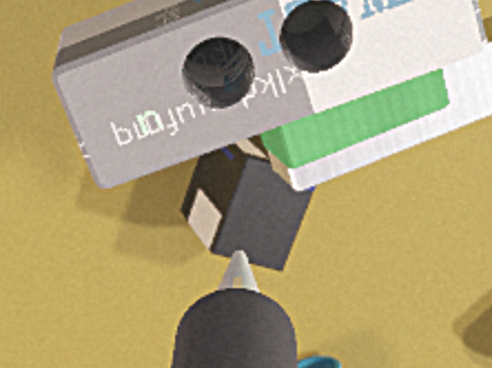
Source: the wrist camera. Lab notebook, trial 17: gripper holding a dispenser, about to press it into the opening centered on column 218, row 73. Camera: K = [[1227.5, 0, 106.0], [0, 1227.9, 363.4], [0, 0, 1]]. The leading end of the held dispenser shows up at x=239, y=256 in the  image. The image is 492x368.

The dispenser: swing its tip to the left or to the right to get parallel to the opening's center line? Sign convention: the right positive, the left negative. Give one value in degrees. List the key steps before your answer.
Tip at x=239, y=256
30 mm back along its center line: x=235, y=353
If it were straight, that would be at x=257, y=364
The difference has a component of 20.4 px to the left
At about 8.92 px/mm, that's 20.4 / 8.92 = 2.3 mm
Its back end leans asin(2.3 / 30) = 4° that way, so its tip points to the right
So: -4
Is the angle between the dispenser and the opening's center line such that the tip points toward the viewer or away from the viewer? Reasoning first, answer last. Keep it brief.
If it were straight, the dispenser would be seen about 24° from end-on
It's seen about 21° from end-on
Its back end leans 24 - 21 = 3° toward the viewer, so its tip points away from the viewer
So: Away
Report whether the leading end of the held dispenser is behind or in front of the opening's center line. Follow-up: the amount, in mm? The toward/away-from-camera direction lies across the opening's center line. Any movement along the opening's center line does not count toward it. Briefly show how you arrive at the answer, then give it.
Tip at x=239, y=256, opening at x=218, y=73
Gap along the axis ≈ 44.6 mm
Pushed straight in, it lands at x=220, y=147
Its miss has a component of 72.8 px away from the viewer
Scale that way ≈ 5.92 px/mm
Offset = 72.8 / 5.92 = 12.3 mm
So: Behind, 12.3 mm
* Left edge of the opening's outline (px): x=182, y=81
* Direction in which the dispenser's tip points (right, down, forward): [0.11, -0.44, 0.89]
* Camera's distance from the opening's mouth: 20.4 cm
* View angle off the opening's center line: 16 degrees
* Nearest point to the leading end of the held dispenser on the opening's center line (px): x=237, y=168
